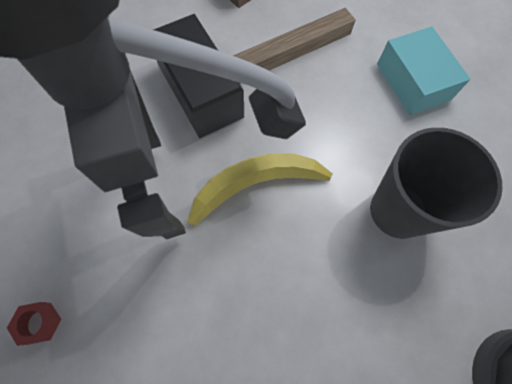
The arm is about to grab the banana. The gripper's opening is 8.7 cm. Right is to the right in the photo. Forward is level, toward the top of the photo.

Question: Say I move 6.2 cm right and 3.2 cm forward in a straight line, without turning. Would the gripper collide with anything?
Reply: Yes.
